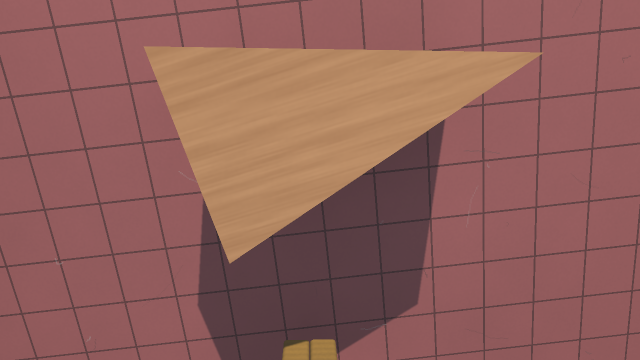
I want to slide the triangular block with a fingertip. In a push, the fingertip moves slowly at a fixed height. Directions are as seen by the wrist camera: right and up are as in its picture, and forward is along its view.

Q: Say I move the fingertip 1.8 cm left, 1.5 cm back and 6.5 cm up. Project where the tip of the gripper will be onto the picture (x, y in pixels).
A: (234, 120)

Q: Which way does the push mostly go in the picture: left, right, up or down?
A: up

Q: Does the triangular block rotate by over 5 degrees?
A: Yes
